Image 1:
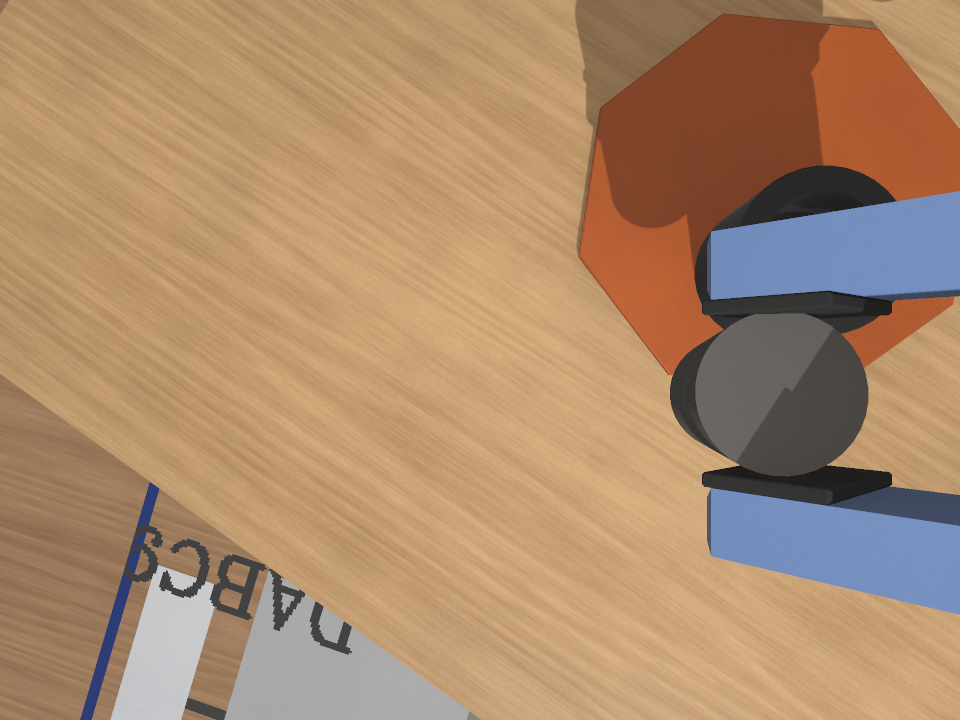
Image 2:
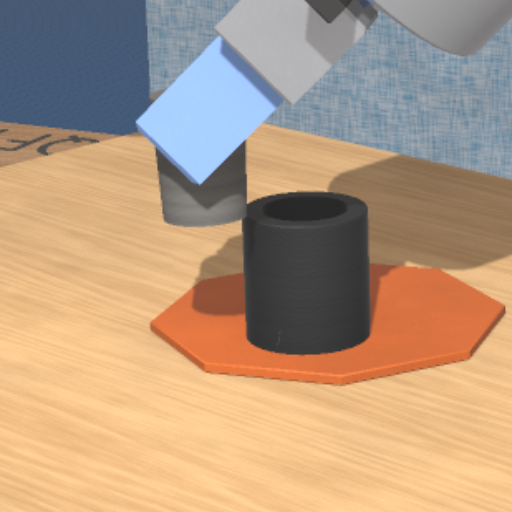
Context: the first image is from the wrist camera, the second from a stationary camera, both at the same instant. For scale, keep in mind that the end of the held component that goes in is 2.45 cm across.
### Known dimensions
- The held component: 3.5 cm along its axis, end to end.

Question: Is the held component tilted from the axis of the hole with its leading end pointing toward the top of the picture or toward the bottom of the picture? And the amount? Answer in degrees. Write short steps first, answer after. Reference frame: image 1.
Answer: Leading end at (726, 393)
30 mm back along its center line: (771, 393)
If it were straight, that would be at (778, 401)
The difference has a component of 9.8 px toward the top of the picture
At about 6.14 px/mm, that's 9.8 / 6.14 = 1.6 mm
Its tail end leans asin(1.6 / 30) = 3° that way, so its leading end points toward the bottom of the picture
=> 3 degrees down
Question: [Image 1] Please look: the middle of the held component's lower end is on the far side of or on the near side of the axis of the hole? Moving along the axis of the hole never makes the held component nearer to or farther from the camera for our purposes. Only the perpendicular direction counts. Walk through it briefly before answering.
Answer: Image 1: leading end at (726, 393), hole at (824, 250)
Image 2: leading end at (205, 216), hole at (304, 208)
Let g be the gap along the axis, d the offset away from image 1's camera, and s the offset downward in image 1
s ≈ 26.1 mm
In image 1 it looks -26.3 mm out along the axis: 0.4 g + 0.9 d - 0.18 s = -26.3
In image 2 it looks -1.5 mm out along the axis: 0.96 g - 0.01 d - 0.28 s = -1.5
Solving: g = 5.8 mm, d = -26.6 mm
=> near side
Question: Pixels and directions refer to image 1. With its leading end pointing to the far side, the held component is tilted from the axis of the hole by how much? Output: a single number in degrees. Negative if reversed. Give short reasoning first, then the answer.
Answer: Leading end at (726, 393)
30 mm back along its center line: (771, 393)
If it were straight, that would be at (778, 401)
The difference has a component of 5.6 px to the near side
At about 6.31 px/mm, that's 5.6 / 6.31 = 0.9 mm
Its tail end leans asin(0.9 / 30) = 2° that way, so its leading end points to the far side
=> 2
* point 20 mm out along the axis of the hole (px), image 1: (870, 232)
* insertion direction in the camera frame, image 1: [0.08, 0.00, 1.00]
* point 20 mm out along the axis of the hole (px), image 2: (302, 141)
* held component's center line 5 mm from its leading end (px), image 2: (204, 199)
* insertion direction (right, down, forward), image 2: [0.02, 0.96, 0.27]
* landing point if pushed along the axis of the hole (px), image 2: (206, 237)
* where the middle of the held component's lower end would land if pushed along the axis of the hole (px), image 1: (719, 392)
